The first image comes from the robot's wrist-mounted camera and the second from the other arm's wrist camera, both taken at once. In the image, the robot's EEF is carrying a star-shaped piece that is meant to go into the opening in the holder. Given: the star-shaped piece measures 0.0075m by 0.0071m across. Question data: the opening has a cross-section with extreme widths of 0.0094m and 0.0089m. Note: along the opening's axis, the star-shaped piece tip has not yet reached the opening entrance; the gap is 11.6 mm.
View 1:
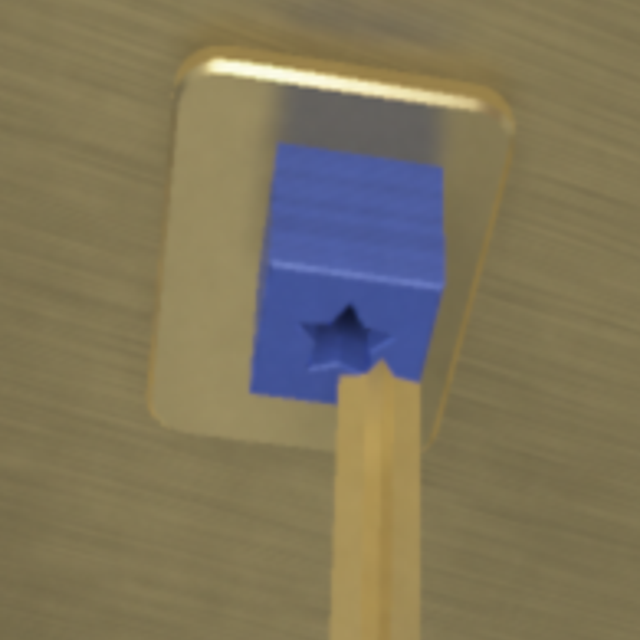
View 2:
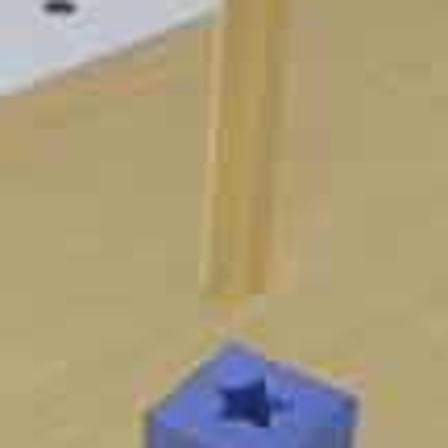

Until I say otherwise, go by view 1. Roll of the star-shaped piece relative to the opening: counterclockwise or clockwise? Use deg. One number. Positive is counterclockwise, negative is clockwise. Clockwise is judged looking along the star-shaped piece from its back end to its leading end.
+4
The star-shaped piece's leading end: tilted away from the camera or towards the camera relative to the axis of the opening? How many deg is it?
0°
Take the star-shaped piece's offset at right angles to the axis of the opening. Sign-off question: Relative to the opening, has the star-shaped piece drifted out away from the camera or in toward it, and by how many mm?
In toward the camera, 5 mm
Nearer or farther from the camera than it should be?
nearer
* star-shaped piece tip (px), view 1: (378,389)
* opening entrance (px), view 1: (343,343)
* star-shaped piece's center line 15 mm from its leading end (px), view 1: (376,508)
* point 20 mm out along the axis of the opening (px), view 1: (339,491)
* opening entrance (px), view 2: (252,402)
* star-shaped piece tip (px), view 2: (232,289)
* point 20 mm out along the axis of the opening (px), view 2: (264,254)
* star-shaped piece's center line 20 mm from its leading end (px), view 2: (242,135)
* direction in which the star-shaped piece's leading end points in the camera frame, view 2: [-0.05, 0.85, 0.53]
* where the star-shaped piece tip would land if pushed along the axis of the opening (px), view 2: (226,373)
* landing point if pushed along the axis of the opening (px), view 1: (379,306)
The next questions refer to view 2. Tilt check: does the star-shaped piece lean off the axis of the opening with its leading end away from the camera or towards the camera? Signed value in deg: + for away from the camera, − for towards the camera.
0
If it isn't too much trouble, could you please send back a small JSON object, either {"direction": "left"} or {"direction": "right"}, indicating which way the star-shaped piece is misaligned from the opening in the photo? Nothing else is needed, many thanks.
{"direction": "left"}
